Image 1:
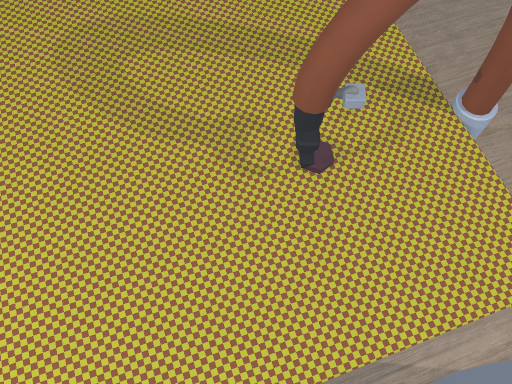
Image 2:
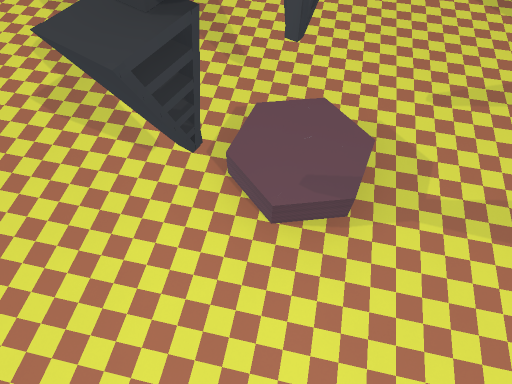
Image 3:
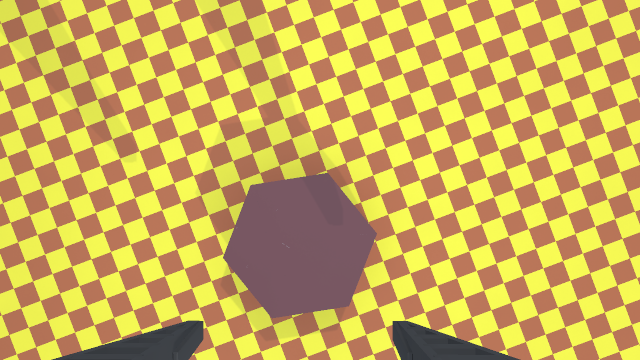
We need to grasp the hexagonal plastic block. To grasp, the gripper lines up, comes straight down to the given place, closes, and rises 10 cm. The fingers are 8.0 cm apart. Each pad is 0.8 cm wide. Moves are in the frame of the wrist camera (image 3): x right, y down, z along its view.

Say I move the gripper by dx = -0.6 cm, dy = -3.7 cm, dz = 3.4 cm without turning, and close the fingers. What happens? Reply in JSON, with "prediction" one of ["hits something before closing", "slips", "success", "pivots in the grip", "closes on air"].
{"prediction": "hits something before closing"}

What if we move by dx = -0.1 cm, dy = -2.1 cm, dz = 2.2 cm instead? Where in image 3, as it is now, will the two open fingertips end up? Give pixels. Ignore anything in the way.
[216, 268] and [382, 269]

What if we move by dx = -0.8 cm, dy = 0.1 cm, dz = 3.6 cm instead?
[209, 304] and [364, 304]
